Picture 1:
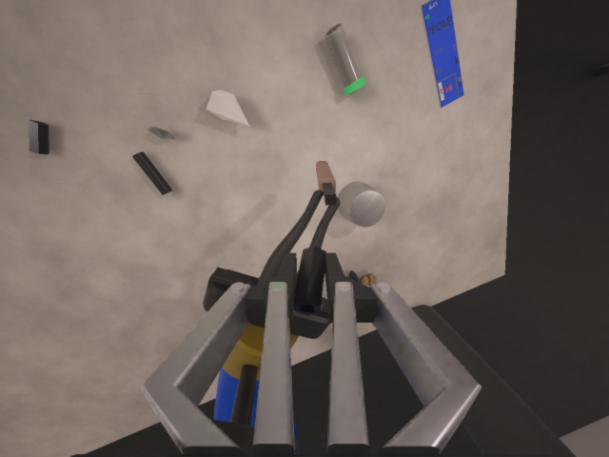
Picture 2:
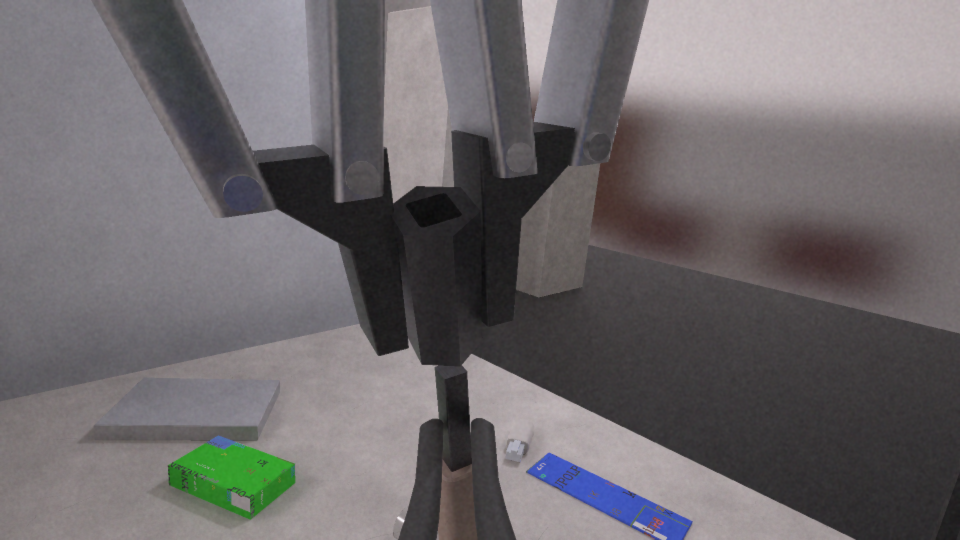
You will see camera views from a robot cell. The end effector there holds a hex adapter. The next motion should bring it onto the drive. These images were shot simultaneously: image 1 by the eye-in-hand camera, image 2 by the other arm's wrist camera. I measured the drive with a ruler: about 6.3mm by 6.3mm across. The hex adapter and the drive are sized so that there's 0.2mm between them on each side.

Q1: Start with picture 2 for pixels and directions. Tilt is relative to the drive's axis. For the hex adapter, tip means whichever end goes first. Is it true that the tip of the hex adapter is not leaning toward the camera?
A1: Yes
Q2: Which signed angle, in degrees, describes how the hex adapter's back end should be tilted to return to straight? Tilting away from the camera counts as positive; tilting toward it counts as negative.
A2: +20.9°
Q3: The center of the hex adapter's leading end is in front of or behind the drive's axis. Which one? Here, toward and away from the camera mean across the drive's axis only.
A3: in front
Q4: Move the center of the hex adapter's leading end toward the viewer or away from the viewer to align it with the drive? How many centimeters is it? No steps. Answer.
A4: 2.46 cm away
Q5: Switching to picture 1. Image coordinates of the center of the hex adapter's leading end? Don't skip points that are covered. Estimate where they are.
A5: (314,254)
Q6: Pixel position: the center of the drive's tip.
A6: (330,199)
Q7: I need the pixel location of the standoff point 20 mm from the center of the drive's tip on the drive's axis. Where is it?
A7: (334,212)
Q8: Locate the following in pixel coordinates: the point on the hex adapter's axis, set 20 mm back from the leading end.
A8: (309,287)
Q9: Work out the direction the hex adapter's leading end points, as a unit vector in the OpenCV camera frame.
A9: [0.13, -0.71, 0.69]
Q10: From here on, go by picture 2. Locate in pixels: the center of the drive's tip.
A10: (450,369)
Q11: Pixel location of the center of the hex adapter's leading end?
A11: (444,340)
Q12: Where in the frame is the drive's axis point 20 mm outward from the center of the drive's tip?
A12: (445,296)
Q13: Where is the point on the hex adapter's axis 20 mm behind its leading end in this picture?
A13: (438,261)
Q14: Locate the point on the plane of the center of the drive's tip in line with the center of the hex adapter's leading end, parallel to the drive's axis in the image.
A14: (451,435)
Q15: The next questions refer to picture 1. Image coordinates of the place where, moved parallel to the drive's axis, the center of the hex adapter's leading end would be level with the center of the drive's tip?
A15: (314,235)
